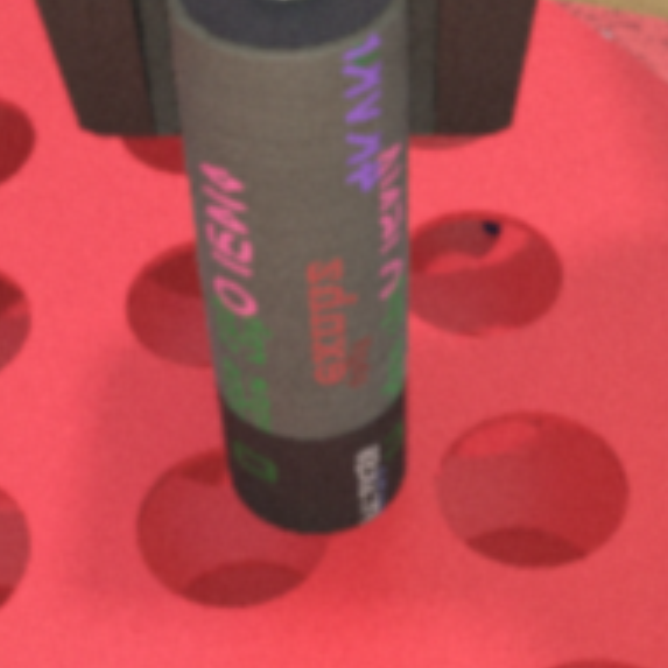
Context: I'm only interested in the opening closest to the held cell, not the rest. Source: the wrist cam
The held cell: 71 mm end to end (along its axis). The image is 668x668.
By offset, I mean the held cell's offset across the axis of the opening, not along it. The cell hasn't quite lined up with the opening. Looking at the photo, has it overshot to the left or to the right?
It has overshot to the right.
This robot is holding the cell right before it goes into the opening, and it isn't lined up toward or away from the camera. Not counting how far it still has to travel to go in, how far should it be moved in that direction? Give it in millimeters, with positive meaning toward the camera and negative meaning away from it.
+6.2 mm
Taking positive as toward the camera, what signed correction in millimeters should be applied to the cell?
+6.2 mm
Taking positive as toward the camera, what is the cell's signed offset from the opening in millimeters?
-6.2 mm
